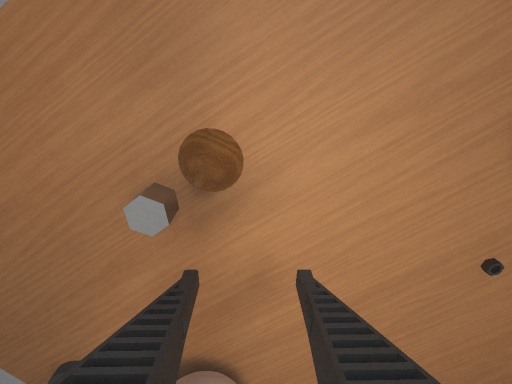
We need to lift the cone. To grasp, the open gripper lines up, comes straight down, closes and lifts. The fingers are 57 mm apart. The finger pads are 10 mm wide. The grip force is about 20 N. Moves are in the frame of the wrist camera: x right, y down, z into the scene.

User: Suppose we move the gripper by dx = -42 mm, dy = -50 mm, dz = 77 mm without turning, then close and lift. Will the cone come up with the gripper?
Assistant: No

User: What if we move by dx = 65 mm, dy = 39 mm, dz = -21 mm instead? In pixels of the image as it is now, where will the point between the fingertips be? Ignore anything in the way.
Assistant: [376, 372]

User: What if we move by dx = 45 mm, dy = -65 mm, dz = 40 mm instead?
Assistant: [308, 172]
